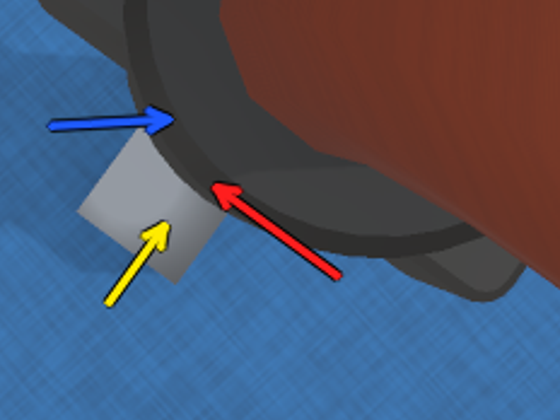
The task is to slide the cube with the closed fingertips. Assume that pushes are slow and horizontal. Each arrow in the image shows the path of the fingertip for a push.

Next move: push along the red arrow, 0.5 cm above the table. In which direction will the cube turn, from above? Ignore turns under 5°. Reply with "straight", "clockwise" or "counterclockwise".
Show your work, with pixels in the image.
The push goes from (337, 275) to (216, 187).
In the image, it goes mostly left.
The center of mass is at (160, 196).
The push's line passes above the center of mass.
Pushing left, above the center of mass, turns it counterclockwise.
Answer: counterclockwise
